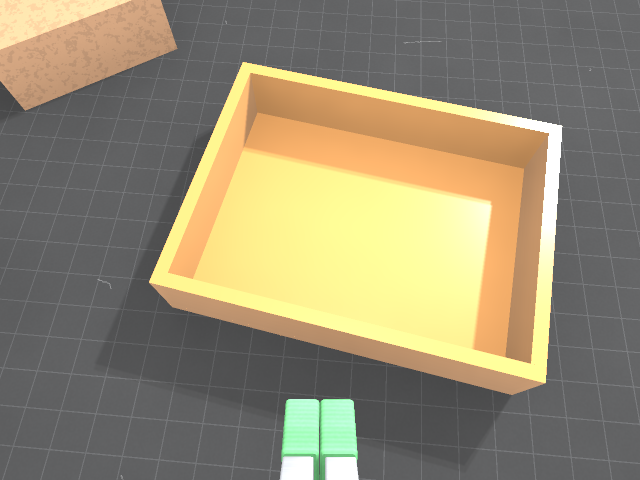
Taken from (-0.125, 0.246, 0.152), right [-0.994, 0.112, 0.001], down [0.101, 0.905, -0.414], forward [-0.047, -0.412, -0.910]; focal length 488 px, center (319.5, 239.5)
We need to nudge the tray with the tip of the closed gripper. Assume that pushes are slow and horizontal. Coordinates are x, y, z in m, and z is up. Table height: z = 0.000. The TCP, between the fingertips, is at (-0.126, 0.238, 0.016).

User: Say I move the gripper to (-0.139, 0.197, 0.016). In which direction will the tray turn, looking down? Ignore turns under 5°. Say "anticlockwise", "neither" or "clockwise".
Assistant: neither

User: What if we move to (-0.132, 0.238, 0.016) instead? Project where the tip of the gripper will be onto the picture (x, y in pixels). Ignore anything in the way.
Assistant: (345, 424)

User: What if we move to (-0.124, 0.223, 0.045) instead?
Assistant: (306, 348)

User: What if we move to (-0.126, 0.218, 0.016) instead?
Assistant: (311, 352)
